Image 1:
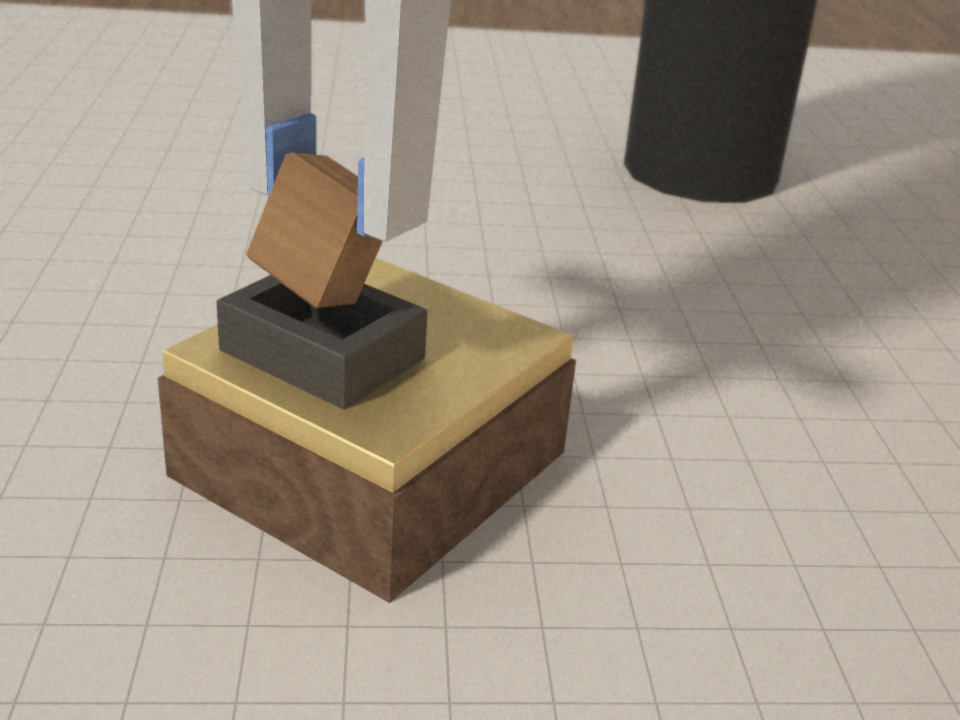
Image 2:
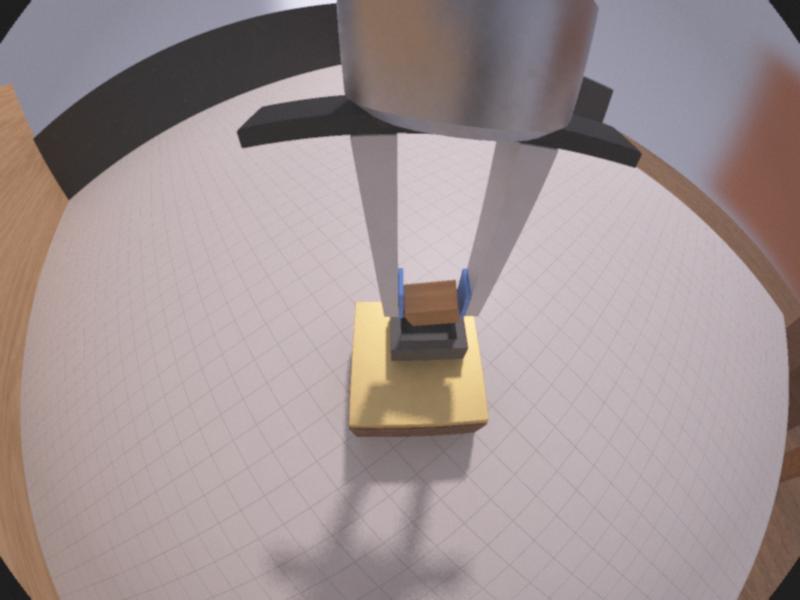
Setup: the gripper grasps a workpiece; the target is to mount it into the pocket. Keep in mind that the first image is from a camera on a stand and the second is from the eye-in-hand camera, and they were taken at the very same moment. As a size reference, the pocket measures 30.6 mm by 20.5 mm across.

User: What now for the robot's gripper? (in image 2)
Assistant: Swing the workpiece's tail end 8° right and 21° away from the camera, pivoting on its leading end. Move the workpiece 2.7 mm left and 5.0 mm towards the camera. Then slide it straight in.
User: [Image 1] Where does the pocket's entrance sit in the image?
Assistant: [322, 303]
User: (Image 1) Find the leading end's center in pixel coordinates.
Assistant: [299, 282]
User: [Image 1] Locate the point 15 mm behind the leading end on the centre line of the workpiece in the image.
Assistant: [322, 228]
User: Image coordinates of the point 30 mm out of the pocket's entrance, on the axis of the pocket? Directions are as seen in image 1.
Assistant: [322, 192]
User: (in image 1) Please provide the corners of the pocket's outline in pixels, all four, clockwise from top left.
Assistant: [248, 298], [305, 271], [396, 309], [342, 339]
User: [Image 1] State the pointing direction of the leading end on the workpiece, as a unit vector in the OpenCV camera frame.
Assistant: [-0.42, 0.84, 0.35]
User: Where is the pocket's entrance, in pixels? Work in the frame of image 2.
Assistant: [428, 323]
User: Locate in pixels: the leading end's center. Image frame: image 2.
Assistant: [435, 310]
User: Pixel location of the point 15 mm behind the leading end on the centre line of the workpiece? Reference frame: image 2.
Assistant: [432, 304]
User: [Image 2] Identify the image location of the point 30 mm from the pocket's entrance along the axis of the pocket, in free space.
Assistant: [433, 292]
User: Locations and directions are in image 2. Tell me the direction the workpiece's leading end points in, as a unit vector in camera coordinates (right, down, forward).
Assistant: [0.20, 0.25, 0.95]
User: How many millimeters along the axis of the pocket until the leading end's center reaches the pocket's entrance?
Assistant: 6.4 mm
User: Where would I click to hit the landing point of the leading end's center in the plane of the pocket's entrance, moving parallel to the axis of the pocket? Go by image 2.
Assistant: [434, 316]
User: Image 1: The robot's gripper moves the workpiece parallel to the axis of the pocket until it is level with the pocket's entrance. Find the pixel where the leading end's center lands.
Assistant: [299, 305]
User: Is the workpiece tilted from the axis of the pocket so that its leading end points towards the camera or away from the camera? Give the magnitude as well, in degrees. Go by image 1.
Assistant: 6° towards
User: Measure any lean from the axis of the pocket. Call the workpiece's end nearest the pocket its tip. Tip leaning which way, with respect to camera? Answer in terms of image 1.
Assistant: Toward the camera.
